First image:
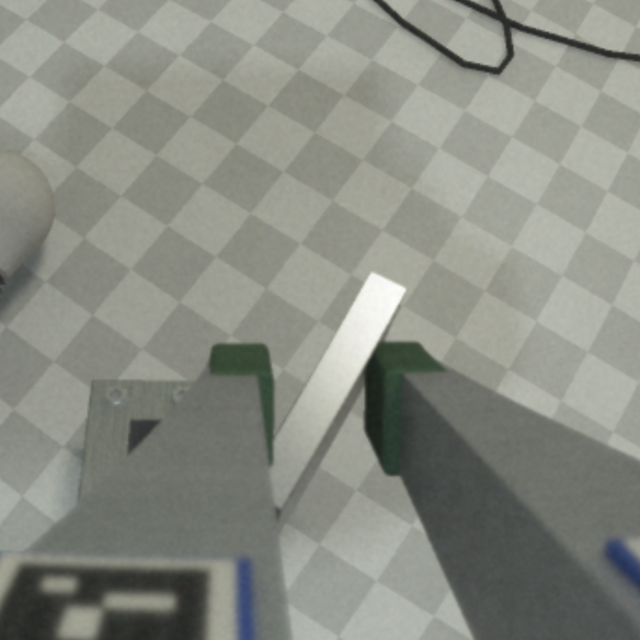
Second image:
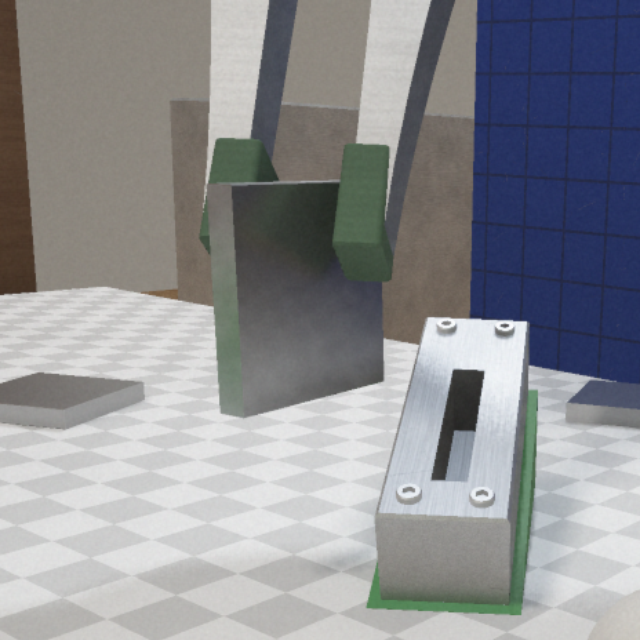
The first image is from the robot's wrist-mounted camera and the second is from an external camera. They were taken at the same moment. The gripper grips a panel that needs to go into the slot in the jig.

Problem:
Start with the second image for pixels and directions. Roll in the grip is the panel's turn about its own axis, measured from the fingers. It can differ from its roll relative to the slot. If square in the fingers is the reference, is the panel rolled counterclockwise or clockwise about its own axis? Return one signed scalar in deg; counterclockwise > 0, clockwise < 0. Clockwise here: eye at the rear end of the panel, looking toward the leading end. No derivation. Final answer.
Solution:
-30.3

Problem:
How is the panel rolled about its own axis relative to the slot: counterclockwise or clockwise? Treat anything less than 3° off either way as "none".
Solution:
clockwise

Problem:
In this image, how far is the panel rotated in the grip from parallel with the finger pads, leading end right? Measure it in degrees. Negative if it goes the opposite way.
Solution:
+1.5

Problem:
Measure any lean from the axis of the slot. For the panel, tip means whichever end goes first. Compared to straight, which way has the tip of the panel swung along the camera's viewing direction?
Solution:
Toward the camera
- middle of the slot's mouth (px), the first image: (141, 503)
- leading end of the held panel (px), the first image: (303, 460)
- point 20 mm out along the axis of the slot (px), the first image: (133, 439)
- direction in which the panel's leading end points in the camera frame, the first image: [-0.03, 0.54, 0.84]
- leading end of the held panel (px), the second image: (307, 396)
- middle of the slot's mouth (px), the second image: (459, 421)
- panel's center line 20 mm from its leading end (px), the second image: (303, 293)
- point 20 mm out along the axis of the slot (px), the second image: (458, 335)
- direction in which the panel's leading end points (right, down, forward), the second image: [-0.02, 0.97, 0.24]
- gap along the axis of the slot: 7.4 mm
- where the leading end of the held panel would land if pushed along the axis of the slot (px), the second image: (311, 428)
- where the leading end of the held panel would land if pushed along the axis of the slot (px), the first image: (301, 483)
